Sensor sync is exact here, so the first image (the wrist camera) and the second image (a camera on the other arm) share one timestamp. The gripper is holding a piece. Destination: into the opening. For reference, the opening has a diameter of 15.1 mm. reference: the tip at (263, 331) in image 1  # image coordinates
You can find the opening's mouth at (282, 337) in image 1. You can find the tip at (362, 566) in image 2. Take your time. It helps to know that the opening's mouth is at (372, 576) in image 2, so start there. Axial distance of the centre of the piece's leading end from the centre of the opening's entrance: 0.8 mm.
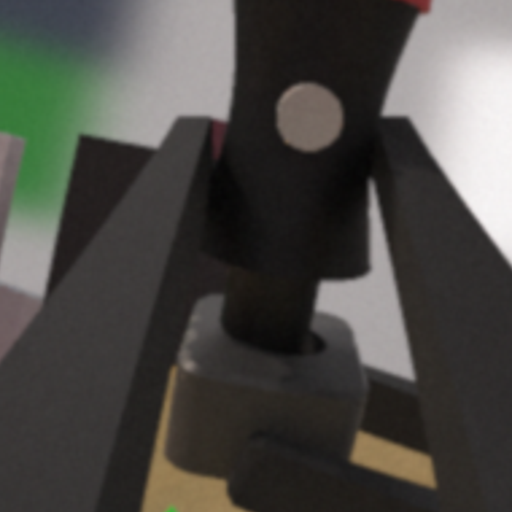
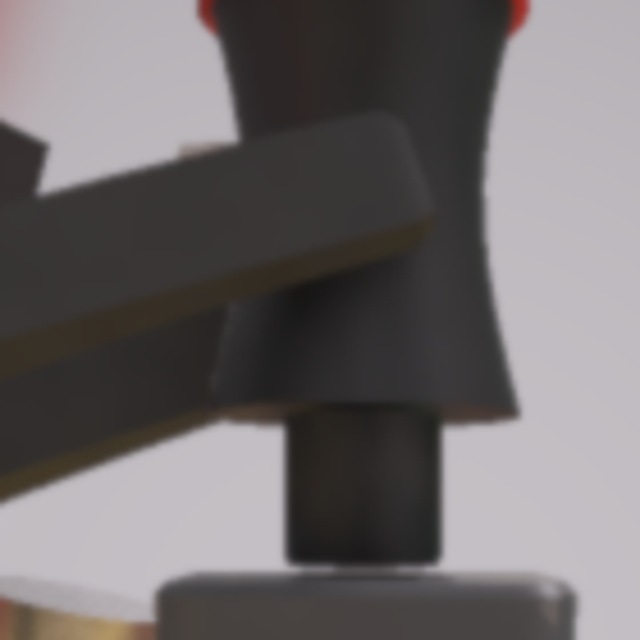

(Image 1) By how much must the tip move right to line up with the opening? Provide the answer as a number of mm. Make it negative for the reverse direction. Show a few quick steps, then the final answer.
Tip at (263, 331), opening at (282, 337)
Gap along the axis ≈ 0.8 mm
Pushed straight in, it lands at (263, 335)
Its miss has a component of 19.1 px left
Scale that way ≈ 6.08 px/mm
Offset = 19.1 / 6.08 = 3.1 mm
Answer: 3.1
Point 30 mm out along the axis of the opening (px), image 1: (316, 161)
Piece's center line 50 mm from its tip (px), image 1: (320, 26)
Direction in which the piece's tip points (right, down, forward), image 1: [-0.18, 0.98, 0.06]
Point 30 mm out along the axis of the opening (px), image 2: (372, 253)
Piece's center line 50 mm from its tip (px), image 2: (363, 58)
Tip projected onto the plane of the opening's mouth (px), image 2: (362, 574)
